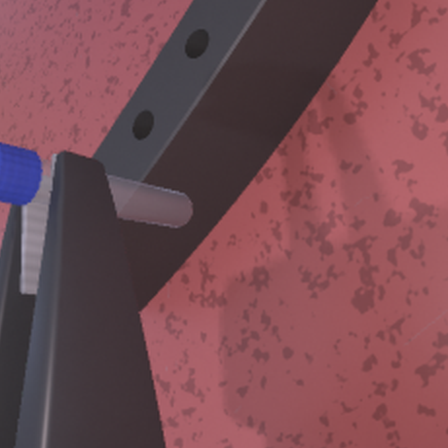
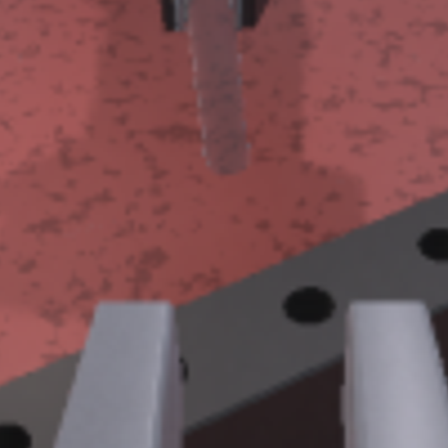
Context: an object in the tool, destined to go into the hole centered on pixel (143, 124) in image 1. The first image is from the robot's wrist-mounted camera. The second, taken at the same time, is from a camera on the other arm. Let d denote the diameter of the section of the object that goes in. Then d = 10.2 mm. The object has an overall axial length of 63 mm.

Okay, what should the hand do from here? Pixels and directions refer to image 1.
Swing the object's rear end 3° to the far side, pivoting on its tip. Shift the object 22 mm toward the top of the picture and 38 mm to the far side. Then guide it straight in.
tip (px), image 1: (180, 210)
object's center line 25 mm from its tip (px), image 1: (117, 197)
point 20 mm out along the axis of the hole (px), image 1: (100, 108)
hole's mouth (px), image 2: (309, 305)
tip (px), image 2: (227, 163)
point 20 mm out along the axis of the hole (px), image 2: (307, 237)
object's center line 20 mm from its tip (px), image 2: (219, 92)
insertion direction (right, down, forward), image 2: [0.03, 0.68, 0.73]
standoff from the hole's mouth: 7 mm
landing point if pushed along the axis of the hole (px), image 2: (230, 186)
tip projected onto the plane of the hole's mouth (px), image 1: (195, 214)
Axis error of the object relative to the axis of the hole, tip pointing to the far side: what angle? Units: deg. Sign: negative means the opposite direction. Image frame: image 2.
-3
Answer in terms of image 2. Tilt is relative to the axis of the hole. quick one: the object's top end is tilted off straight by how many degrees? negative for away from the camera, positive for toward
-3°
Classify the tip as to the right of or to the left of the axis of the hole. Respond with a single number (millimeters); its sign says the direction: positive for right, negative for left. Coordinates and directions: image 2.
-16
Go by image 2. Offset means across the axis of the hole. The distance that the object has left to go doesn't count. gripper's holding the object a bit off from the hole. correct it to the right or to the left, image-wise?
to the right
